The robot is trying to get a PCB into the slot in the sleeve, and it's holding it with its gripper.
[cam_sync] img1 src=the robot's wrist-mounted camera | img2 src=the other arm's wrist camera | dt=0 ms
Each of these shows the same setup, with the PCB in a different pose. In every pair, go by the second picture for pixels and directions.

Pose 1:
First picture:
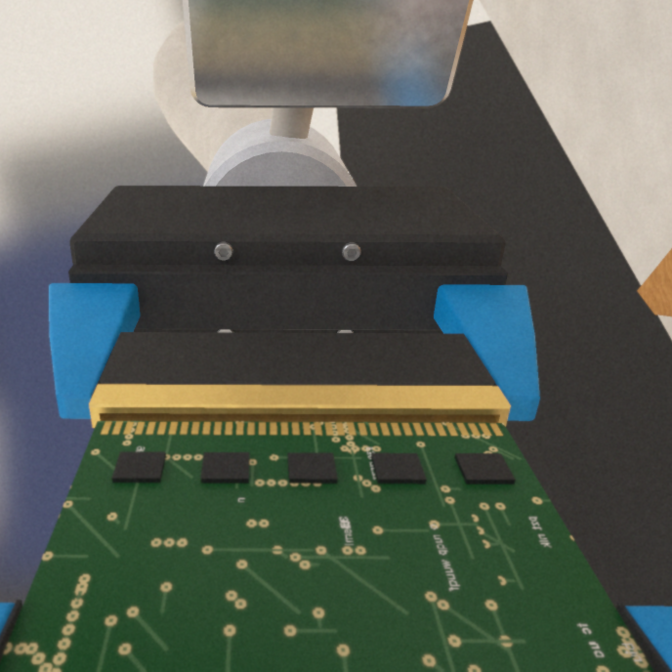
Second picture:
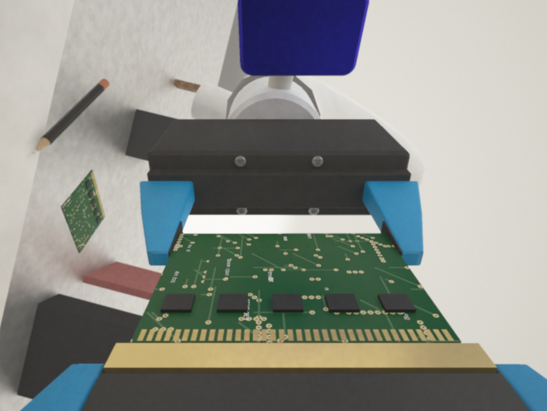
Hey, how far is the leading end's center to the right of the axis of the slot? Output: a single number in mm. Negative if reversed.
0.0
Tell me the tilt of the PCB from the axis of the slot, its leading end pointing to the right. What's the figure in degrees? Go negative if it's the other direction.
0.0
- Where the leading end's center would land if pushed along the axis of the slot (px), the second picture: (296, 351)
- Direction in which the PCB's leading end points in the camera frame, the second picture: [0.00, 0.36, -0.93]

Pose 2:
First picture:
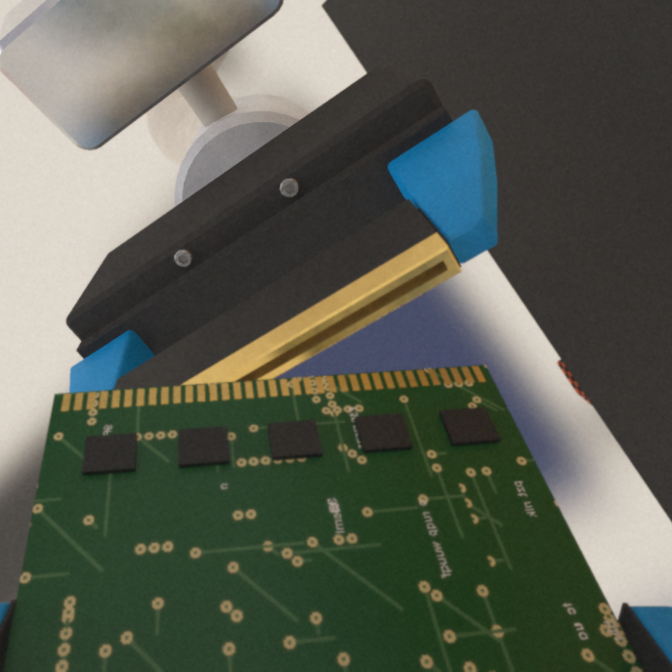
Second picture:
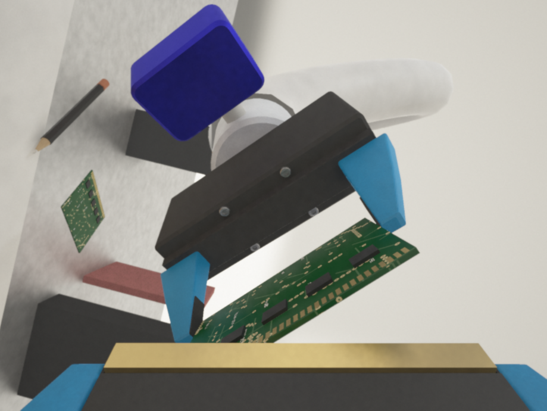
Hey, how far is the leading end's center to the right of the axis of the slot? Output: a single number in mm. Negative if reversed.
-3.4
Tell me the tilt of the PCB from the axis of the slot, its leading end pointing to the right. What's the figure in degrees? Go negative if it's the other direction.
-2.4
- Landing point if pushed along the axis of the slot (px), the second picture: (281, 352)
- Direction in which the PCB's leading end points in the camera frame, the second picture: [-0.07, 0.07, -1.00]

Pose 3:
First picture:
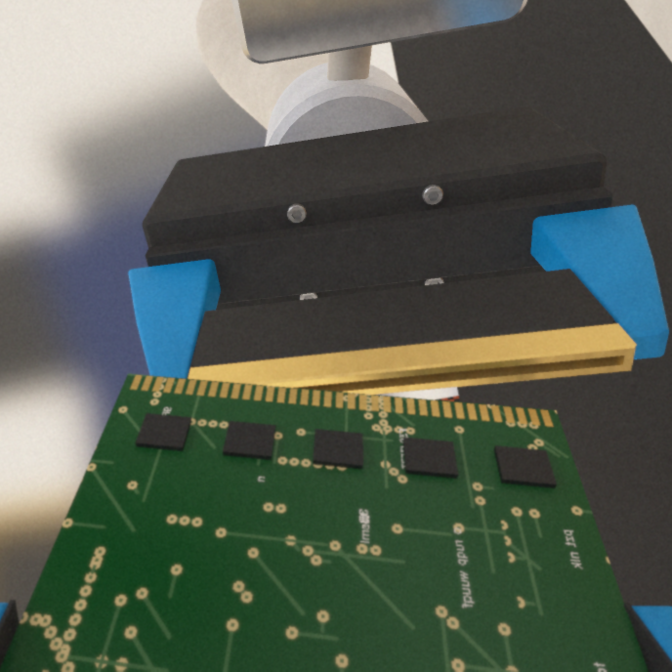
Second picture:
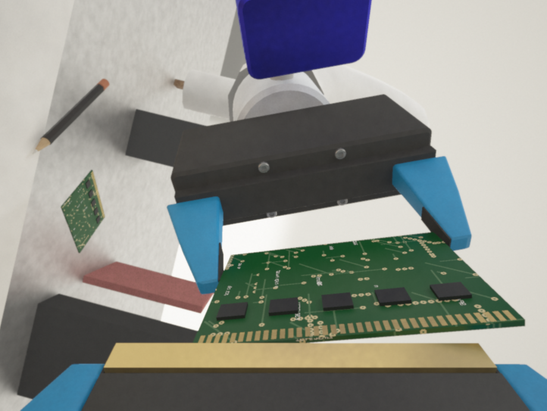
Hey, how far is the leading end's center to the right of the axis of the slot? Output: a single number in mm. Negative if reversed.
11.9
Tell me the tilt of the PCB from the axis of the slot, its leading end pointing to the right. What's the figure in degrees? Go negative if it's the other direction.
-3.9
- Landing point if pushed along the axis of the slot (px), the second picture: (351, 347)
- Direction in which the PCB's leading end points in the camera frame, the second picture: [-0.10, 0.25, -0.96]

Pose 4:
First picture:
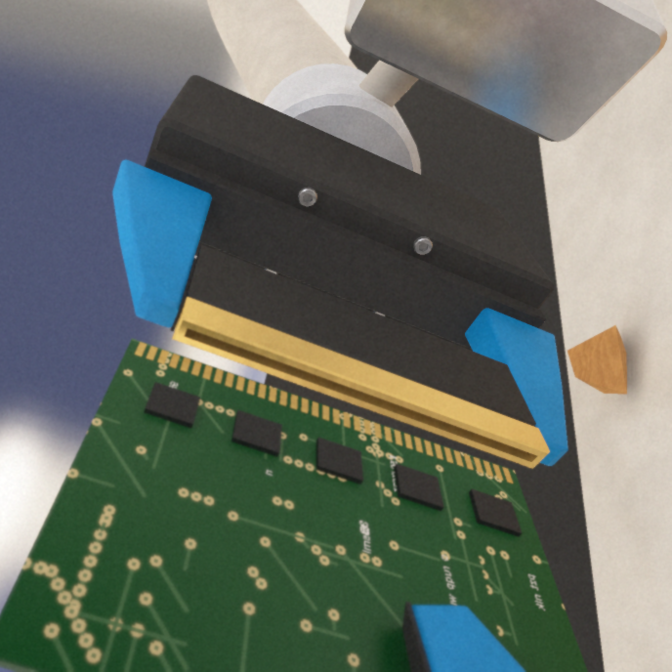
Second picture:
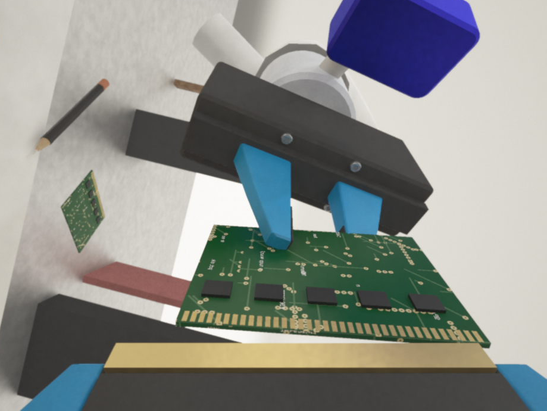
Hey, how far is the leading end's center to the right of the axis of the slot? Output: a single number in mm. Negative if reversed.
8.4
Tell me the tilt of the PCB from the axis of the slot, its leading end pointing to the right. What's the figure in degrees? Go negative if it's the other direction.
-2.6
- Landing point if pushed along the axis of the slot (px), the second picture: (336, 354)
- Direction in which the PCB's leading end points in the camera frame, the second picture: [-0.05, 0.36, -0.93]

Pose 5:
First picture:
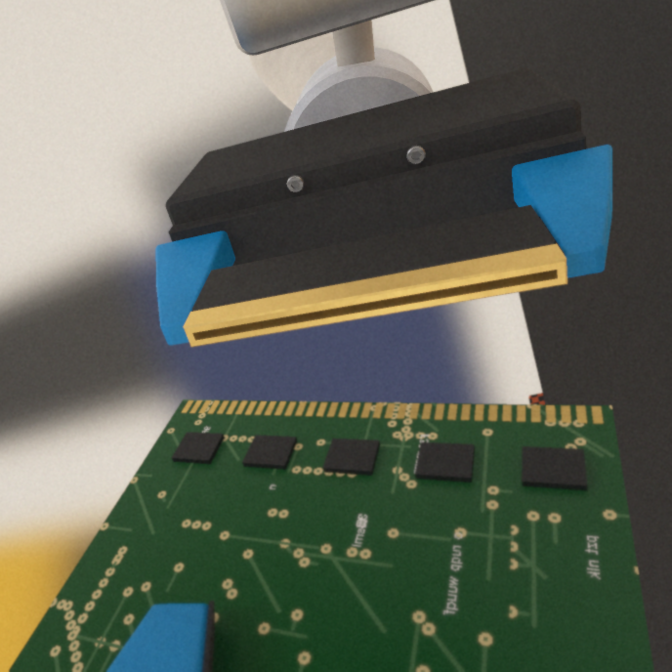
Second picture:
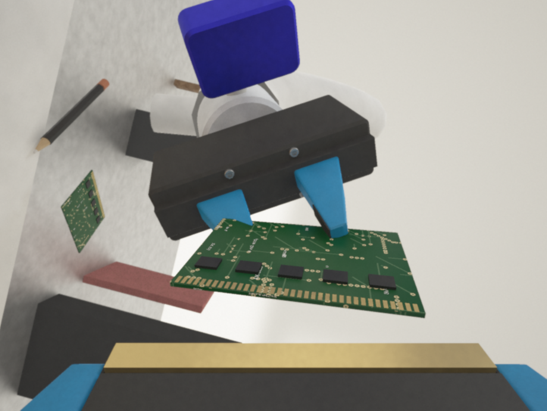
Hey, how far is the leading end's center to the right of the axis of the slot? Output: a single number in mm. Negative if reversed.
-0.5
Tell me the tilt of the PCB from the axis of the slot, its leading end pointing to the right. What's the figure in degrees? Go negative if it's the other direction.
-11.7
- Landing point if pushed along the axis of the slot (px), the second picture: (296, 369)
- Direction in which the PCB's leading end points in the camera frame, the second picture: [-0.21, 0.31, -0.93]
